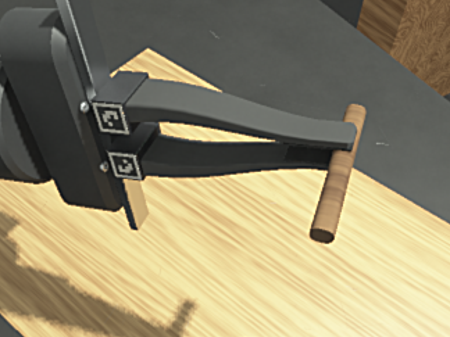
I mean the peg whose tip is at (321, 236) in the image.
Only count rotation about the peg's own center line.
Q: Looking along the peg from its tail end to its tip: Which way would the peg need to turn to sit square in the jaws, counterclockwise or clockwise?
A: Clockwise

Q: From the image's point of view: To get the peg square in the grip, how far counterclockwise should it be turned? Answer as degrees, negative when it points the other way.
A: 9

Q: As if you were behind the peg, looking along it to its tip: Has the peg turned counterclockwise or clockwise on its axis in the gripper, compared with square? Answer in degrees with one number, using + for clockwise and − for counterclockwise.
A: -9
